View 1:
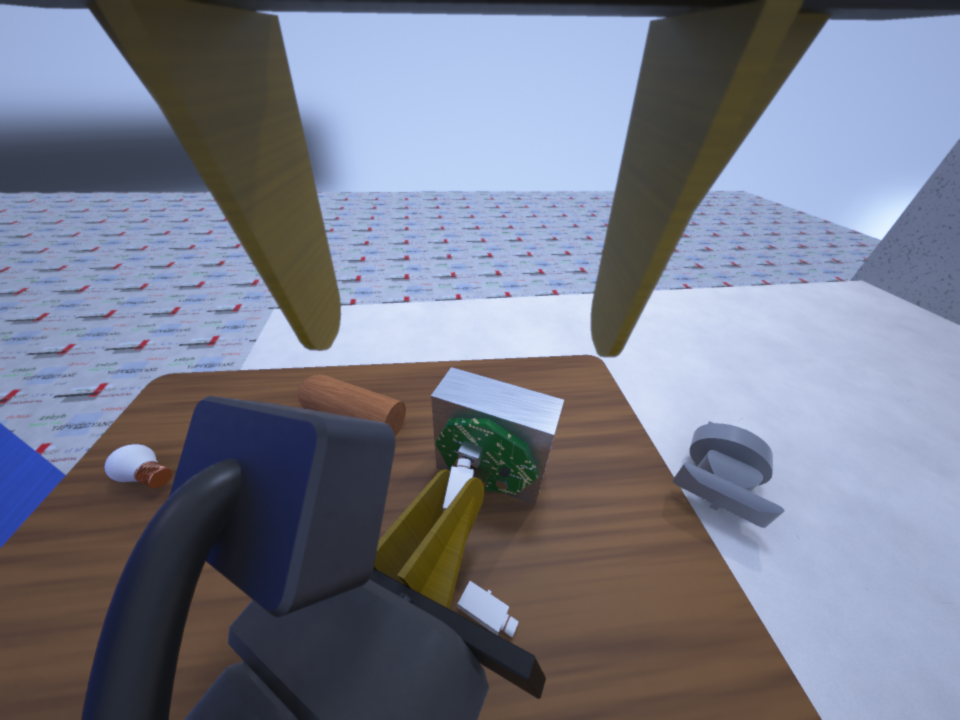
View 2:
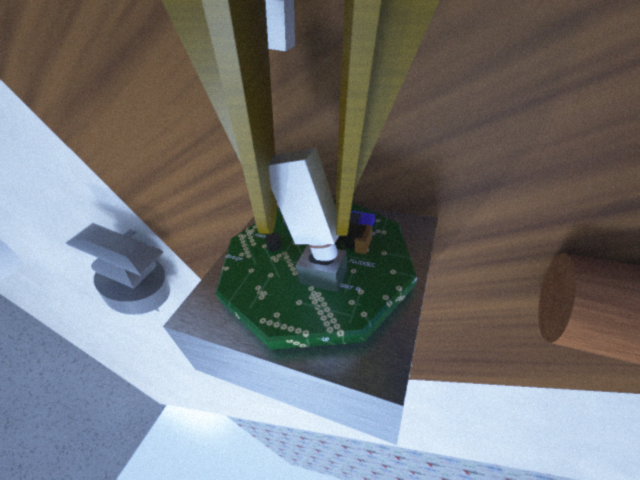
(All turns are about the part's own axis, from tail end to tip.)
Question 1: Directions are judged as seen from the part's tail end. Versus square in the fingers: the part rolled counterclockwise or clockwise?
Clockwise

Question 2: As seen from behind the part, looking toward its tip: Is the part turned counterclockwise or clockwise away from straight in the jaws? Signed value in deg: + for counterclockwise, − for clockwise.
-23

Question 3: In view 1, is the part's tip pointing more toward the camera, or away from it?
Away

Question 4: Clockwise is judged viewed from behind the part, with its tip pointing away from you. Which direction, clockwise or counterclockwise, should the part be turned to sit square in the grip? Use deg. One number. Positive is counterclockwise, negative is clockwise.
23
